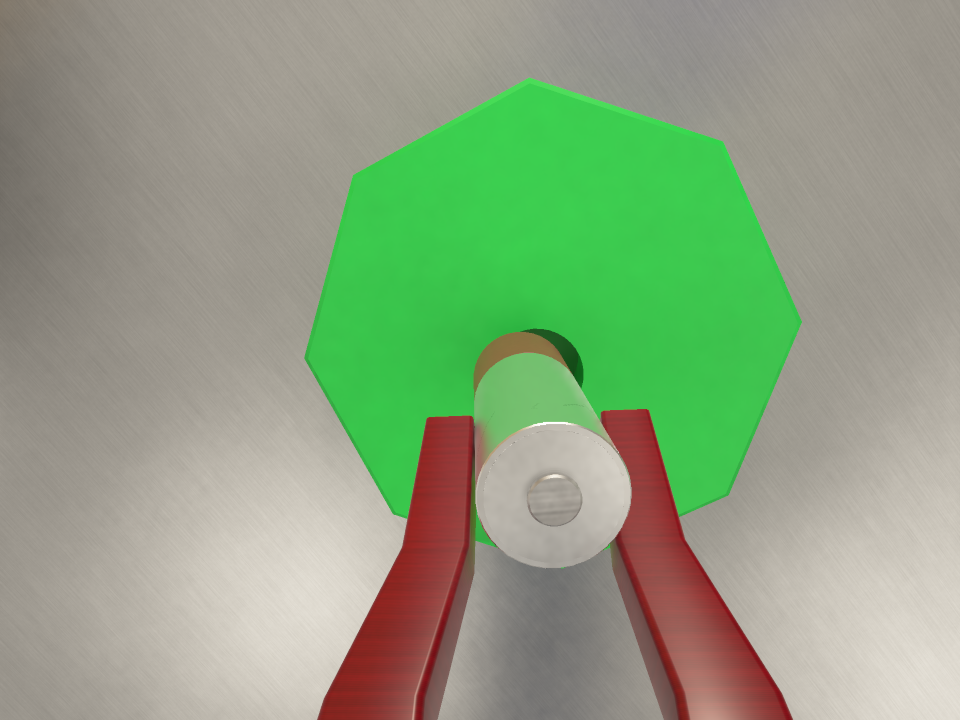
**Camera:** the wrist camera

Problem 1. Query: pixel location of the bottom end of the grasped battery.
(519, 377)
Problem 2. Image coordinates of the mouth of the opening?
(536, 374)
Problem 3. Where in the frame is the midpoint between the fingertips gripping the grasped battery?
(537, 431)
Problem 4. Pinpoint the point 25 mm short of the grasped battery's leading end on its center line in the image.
(528, 407)
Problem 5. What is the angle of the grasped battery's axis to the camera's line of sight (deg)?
14
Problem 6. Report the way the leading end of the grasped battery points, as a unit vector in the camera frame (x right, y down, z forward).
[-0.02, -0.22, 0.98]
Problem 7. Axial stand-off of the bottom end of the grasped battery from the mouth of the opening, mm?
Hard to tell when looking along the axis: probably 0 to 18 mm. A side view would help.
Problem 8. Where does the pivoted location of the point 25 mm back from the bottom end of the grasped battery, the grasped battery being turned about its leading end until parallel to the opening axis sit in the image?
(518, 406)
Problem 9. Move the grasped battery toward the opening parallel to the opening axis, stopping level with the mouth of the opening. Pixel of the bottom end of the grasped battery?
(520, 369)
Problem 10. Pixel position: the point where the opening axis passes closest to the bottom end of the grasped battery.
(537, 383)
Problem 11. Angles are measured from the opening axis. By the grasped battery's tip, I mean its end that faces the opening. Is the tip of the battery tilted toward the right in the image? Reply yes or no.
no
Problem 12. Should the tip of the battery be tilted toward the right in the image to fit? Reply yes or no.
yes
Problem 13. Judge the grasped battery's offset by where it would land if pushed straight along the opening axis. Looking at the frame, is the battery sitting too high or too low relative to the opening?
Too high
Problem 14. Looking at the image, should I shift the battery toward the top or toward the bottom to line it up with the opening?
Shift it toward the bottom of the image.
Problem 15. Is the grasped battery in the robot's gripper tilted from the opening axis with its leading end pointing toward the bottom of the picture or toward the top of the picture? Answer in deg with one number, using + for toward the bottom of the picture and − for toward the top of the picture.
0
